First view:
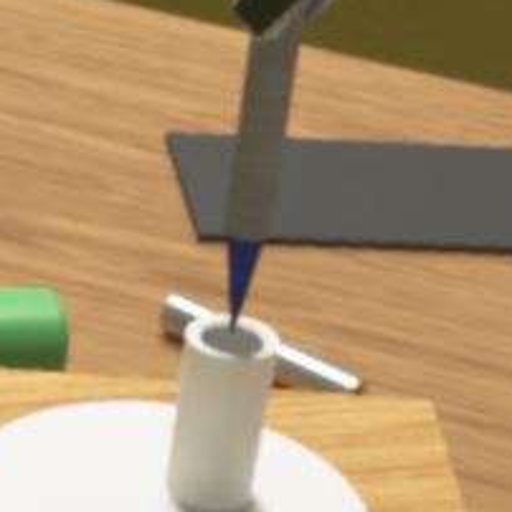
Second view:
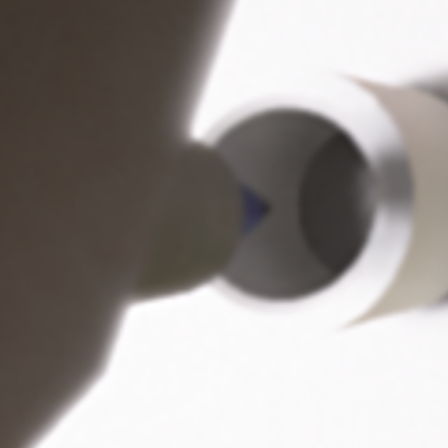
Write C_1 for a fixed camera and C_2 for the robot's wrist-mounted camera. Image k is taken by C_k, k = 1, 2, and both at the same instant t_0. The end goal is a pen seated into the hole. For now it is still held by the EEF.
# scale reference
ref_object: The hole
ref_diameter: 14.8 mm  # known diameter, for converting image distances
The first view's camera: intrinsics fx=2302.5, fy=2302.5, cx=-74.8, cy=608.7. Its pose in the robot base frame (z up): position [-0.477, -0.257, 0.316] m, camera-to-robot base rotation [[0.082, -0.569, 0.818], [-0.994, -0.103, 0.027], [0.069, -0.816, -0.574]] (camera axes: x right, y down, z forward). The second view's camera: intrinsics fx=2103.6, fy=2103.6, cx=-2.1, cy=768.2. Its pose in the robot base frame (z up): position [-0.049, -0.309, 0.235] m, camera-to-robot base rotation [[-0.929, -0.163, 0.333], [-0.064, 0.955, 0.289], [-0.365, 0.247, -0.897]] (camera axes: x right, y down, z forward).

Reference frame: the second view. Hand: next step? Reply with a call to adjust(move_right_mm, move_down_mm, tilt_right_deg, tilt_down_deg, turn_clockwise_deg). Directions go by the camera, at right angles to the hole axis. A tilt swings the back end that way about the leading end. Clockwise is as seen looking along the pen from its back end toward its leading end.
adjust(1.0, -0.2, 0, -1, 0)
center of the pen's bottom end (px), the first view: (232, 331)
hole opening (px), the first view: (232, 337)
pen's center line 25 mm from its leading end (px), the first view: (246, 230)
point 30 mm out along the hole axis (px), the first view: (252, 216)
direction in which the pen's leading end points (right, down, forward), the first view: [-0.06, 0.82, 0.57]
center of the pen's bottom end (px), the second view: (263, 208)
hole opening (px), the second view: (279, 205)
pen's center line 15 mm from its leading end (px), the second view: (209, 212)
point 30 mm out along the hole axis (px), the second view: (166, 208)
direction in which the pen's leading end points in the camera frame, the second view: [0.37, -0.26, 0.89]
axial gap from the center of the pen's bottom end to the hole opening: 1.1 mm
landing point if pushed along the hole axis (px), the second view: (267, 207)
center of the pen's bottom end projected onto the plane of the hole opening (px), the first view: (231, 335)
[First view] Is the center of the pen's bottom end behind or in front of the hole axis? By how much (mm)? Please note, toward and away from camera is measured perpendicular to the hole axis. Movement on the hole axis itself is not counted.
behind, 1.0 mm
